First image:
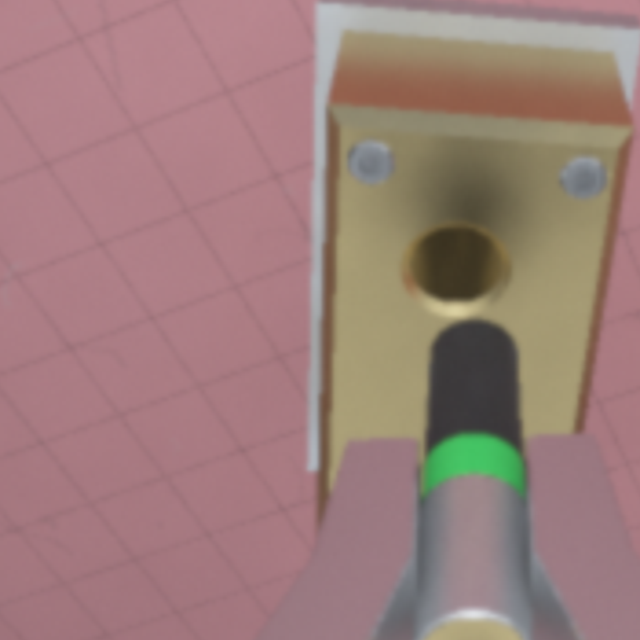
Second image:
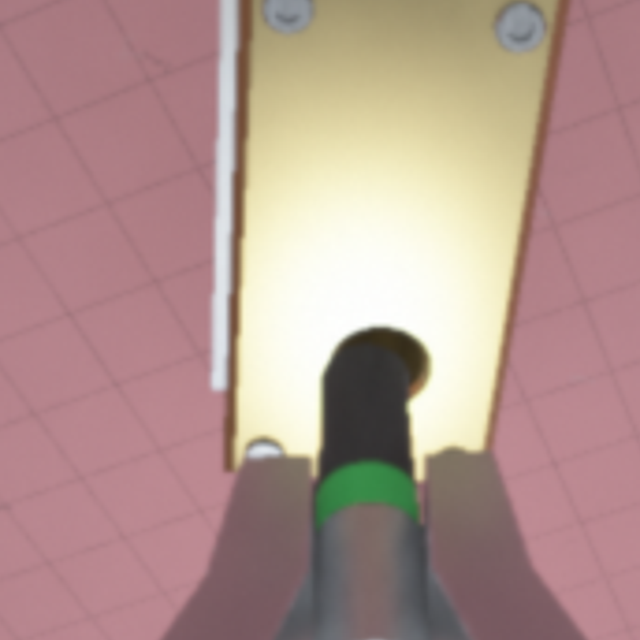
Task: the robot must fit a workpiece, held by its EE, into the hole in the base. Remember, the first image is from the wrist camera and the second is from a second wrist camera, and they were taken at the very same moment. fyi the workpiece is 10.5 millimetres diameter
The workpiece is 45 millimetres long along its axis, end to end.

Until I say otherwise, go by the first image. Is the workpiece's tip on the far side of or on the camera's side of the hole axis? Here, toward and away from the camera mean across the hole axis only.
Far side
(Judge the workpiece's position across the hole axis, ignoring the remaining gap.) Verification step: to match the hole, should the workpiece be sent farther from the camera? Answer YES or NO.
NO
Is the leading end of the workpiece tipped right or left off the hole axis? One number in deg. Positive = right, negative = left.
0.6
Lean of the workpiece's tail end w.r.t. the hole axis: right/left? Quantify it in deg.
0.6° left
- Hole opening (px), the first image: (456, 270)
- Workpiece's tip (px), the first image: (474, 353)
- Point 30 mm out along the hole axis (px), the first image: (455, 432)
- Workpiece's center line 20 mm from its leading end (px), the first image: (473, 469)
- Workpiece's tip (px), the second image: (363, 379)
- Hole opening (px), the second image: (380, 368)
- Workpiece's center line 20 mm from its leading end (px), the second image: (367, 497)
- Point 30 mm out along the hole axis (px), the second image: (385, 539)
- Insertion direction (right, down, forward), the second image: [-0.05, -0.52, 0.85]
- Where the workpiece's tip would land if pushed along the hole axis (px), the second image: (363, 332)
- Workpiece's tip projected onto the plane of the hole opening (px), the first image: (473, 307)
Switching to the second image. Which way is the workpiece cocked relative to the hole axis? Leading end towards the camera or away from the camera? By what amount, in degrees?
0.0°
